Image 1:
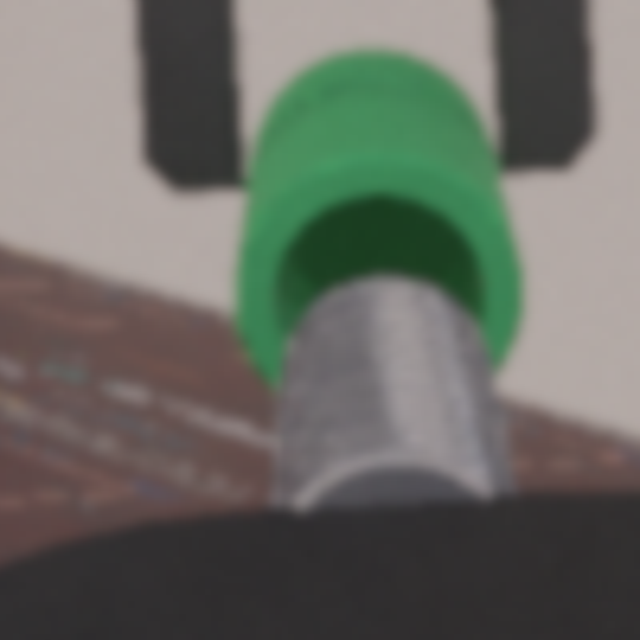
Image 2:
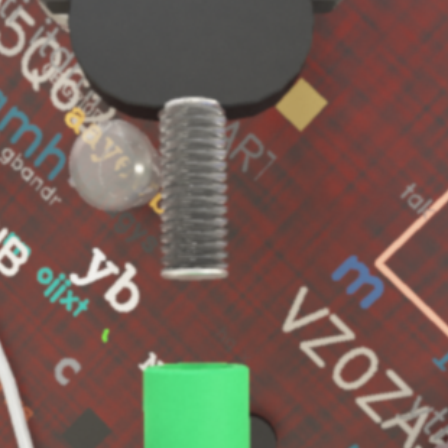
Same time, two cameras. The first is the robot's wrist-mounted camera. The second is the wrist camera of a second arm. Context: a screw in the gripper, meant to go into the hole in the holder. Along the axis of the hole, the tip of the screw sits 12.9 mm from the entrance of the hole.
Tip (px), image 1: (385, 377)
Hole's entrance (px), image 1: (379, 297)
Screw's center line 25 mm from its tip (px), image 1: (399, 587)
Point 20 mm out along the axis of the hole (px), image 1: (386, 424)
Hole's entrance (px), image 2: (196, 366)
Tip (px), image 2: (194, 276)
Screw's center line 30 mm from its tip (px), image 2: (192, 69)
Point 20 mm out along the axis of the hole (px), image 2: (194, 227)
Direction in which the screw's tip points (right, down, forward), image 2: [0.01, 1.00, -0.01]
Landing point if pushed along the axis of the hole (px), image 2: (195, 366)
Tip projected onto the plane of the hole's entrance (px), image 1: (381, 299)
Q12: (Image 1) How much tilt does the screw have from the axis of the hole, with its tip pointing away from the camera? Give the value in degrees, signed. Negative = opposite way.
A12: -0.2
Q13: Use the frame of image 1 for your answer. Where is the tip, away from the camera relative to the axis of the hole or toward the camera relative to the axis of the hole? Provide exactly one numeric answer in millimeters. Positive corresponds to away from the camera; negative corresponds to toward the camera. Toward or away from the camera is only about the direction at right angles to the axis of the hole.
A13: 0.1
